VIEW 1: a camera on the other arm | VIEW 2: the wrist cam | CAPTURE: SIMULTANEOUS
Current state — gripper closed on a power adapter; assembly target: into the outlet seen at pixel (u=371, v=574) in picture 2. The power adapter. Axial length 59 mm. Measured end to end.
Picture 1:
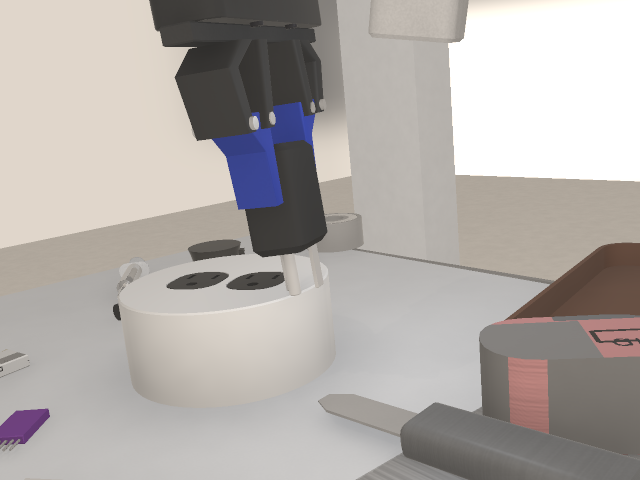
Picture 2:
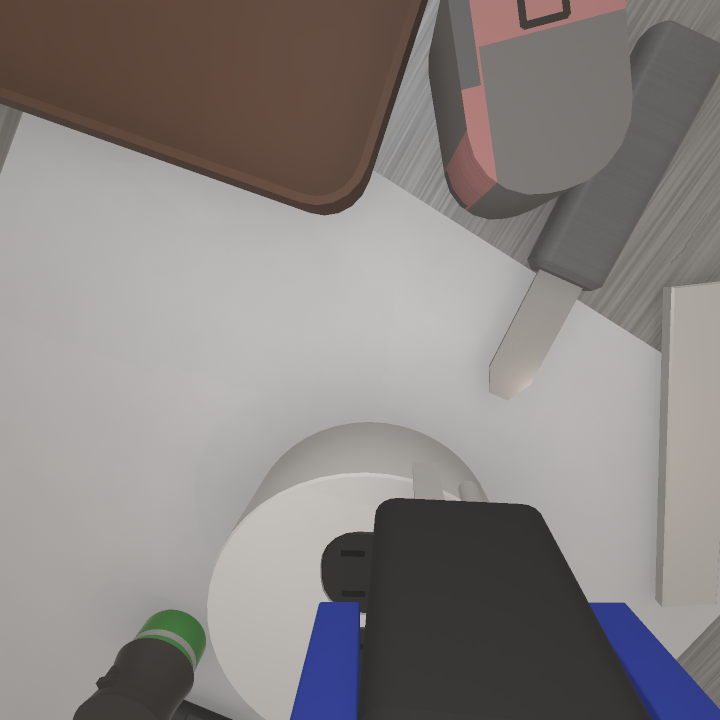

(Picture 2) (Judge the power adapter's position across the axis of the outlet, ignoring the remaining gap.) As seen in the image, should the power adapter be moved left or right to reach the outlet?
Left

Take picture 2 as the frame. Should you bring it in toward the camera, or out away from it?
Out away from it

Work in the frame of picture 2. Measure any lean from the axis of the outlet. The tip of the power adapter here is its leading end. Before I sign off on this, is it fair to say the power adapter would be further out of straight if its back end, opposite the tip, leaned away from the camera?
Yes

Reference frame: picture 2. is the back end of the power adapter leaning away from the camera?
yes

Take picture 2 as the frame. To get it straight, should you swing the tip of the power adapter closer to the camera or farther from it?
farther

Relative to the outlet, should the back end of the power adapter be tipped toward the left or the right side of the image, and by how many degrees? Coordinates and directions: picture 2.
Toward the right side, 3.4 degrees
